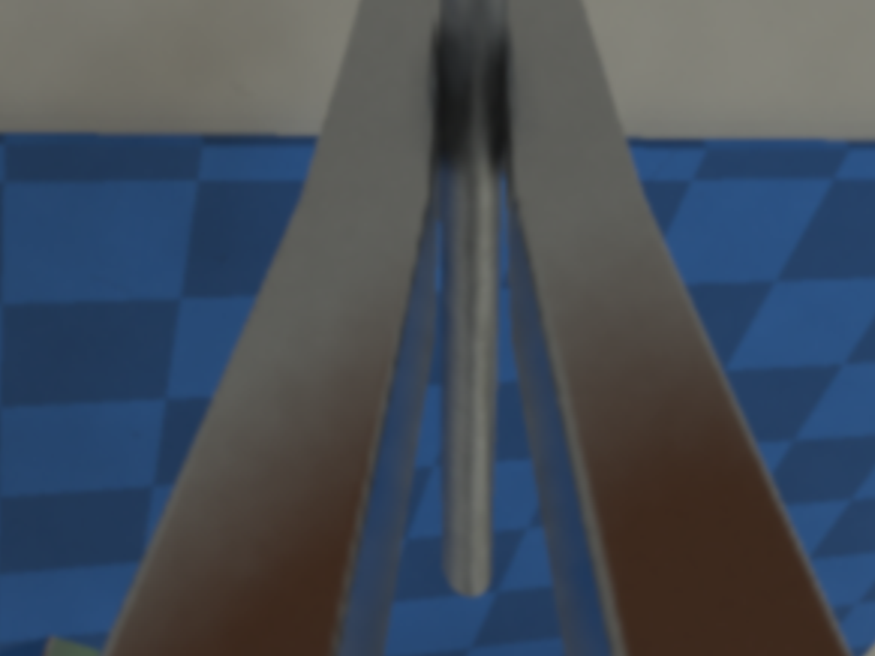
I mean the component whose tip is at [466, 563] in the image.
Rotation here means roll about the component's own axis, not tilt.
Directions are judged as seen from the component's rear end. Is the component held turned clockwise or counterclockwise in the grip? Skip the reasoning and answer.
Counterclockwise

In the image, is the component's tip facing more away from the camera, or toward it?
Away

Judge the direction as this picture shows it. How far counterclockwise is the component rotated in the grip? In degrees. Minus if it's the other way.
13
